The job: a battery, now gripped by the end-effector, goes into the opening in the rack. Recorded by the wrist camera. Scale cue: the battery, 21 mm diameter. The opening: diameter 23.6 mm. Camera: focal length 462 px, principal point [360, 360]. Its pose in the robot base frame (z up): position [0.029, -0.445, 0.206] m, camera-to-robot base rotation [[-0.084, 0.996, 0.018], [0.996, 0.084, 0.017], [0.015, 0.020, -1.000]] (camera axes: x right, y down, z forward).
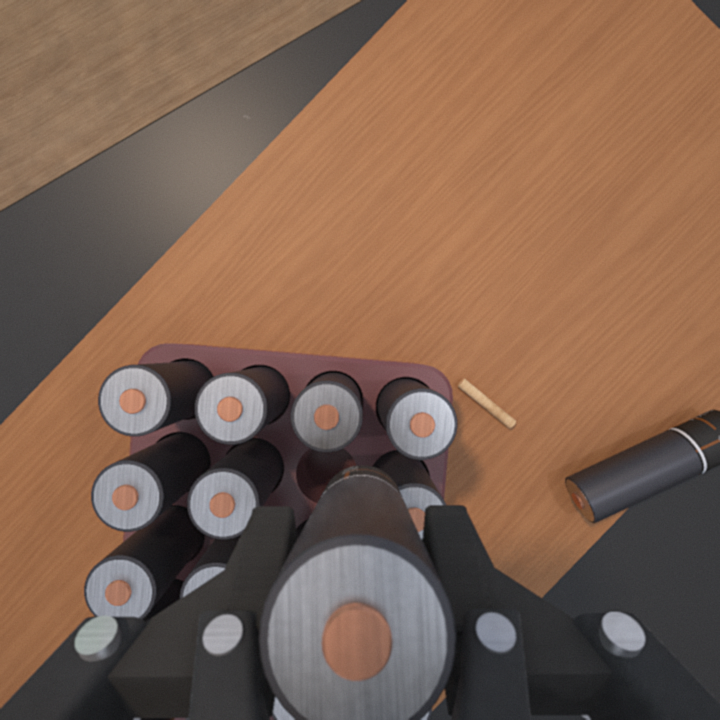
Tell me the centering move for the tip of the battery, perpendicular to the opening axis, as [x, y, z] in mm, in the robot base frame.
[8.1, -11.7, 0.0]
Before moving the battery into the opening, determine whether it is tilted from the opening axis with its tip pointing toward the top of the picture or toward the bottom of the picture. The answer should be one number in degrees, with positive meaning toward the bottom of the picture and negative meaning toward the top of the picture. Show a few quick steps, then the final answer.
Tip at [362, 506]
50 mm back along its center line: [359, 573]
If it were straight, that would be at [368, 621]
The difference has a component of 45.7 px toward the top of the picture
At about 6.68 px/mm, that's 45.7 / 6.68 = 6.8 mm
Its rear end leans asin(6.8 / 50) = 8° that way, so its tip points toward the bottom of the picture
So: 8
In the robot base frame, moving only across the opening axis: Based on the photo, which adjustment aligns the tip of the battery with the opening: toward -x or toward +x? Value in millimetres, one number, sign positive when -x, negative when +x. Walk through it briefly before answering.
Move to the right ≈ -12.3 mm, along [-0.08, 1.00, 0.00]
Move toward the bottom of the picture ≈ 7.1 mm, along [1.00, 0.08, 0.00]
x: -12.3 × -0.08 + 7.1 × 1.0 = 8.1 mm
So: -8.1
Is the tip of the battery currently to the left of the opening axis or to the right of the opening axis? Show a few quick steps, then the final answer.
Tip at [362, 506], opening at [326, 474]
Gap along the axis ≈ 58.2 mm
Pushed straight in, it lands at [359, 455]
Its miss has a component of 32.3 px to the right
Scale that way ≈ 2.62 px/mm
Offset = 32.3 / 2.62 = 12.3 mm
So: right
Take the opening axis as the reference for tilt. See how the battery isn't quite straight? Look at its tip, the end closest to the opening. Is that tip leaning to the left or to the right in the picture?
Right
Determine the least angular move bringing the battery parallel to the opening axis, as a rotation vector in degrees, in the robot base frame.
[-2, 8, 0]
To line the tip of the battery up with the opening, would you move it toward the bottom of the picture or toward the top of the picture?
down
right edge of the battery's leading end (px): [402, 506]
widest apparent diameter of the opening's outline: 62 px
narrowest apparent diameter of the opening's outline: 61 px
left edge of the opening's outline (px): [295, 474]
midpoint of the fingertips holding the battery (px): [359, 531]
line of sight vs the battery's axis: 11°
